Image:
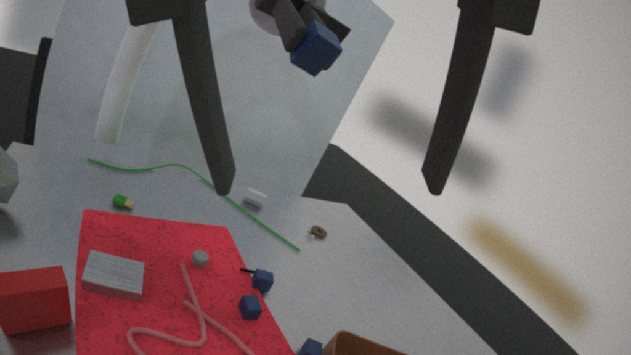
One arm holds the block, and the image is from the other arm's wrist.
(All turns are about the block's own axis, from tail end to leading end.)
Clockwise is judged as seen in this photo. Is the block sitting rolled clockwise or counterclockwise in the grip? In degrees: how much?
Clockwise, 5 degrees
